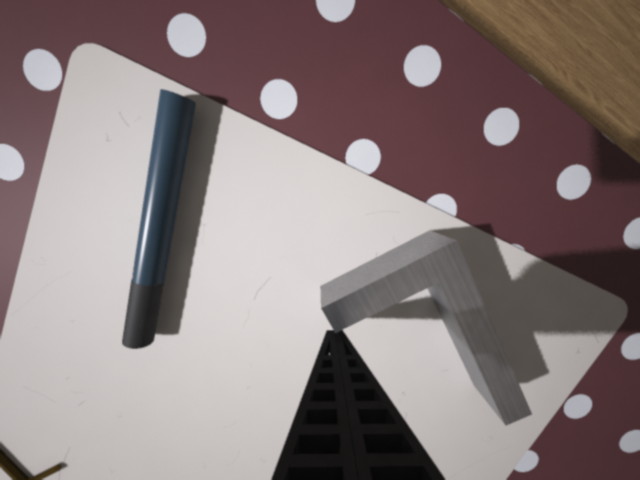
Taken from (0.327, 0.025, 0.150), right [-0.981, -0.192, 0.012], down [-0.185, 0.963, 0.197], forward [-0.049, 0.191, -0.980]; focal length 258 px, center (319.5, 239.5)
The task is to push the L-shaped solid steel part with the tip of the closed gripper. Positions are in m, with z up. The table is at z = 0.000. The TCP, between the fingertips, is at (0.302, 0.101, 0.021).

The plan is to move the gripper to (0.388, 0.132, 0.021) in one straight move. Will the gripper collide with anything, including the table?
No.
